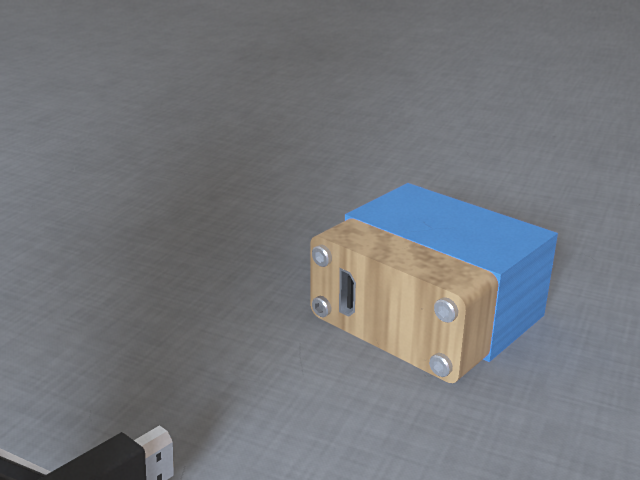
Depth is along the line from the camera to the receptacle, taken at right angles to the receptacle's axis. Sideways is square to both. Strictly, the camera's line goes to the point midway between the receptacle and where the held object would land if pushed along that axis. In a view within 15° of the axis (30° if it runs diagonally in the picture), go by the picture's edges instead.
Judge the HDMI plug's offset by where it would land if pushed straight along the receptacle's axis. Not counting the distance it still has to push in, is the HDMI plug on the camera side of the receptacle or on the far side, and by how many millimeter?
On the camera side, 7.9 mm.
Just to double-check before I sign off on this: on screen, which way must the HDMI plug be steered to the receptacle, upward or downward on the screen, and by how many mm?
Upward, 10.1 mm
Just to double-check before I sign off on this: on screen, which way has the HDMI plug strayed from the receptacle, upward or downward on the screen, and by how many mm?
Downward, 10.1 mm
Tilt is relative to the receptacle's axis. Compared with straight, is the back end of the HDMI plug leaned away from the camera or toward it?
Toward the camera
